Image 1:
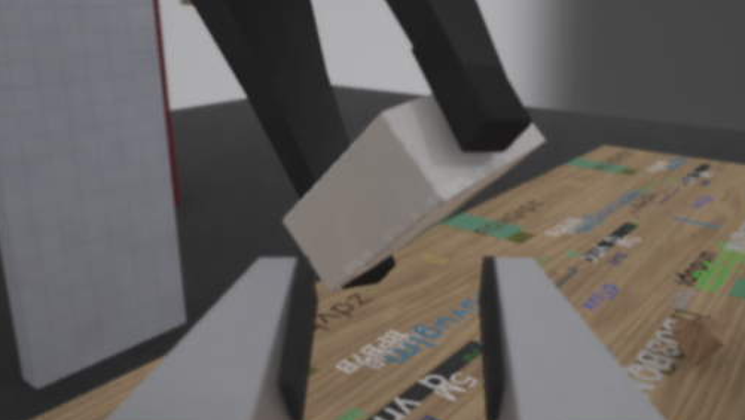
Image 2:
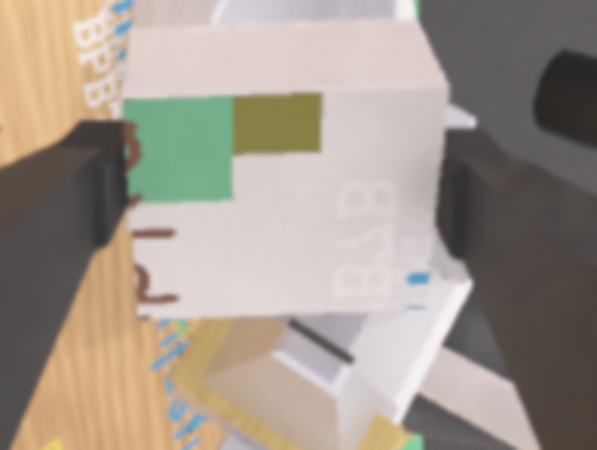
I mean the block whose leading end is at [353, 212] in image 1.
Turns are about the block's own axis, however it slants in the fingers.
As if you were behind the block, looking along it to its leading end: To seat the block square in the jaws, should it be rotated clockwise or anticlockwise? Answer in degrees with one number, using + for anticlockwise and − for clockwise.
-6
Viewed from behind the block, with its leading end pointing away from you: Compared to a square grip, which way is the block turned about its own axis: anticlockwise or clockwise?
Anticlockwise
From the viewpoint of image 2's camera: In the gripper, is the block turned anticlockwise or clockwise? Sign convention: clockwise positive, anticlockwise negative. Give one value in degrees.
-6
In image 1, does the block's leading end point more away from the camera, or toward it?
Toward
